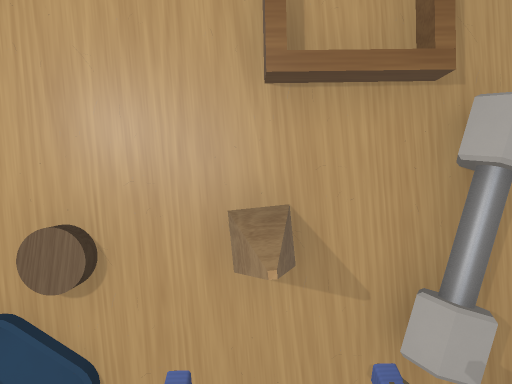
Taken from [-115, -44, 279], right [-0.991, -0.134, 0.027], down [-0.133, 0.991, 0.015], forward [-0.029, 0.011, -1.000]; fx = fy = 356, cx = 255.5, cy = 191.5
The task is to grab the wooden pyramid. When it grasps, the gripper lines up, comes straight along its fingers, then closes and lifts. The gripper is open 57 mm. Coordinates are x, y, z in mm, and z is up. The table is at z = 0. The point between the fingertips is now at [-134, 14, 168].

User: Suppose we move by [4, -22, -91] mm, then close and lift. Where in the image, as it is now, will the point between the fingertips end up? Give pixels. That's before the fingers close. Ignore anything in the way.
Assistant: [265, 251]

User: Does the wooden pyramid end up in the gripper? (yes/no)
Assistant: yes

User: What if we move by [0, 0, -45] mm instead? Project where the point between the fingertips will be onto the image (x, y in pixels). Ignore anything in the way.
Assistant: [272, 321]
